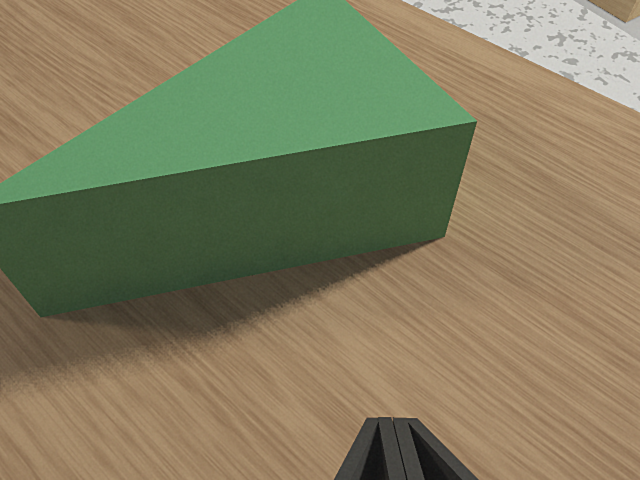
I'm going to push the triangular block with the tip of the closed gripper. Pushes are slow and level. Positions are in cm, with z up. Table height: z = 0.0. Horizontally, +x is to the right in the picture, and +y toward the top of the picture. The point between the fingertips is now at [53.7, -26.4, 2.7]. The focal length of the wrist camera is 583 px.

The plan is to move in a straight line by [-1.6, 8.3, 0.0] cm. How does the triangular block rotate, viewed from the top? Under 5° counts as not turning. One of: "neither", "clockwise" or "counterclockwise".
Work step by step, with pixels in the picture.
The push goes from [390, 455] to [299, 98].
In the picture, it goes mostly up.
The center of mass is at [275, 156]. Projected to the push's height, it's at [272, 133].
The push's line passes right of the center of mass.
Pushing up, right of the center of mass, turns it counterclockwise.
Answer: counterclockwise
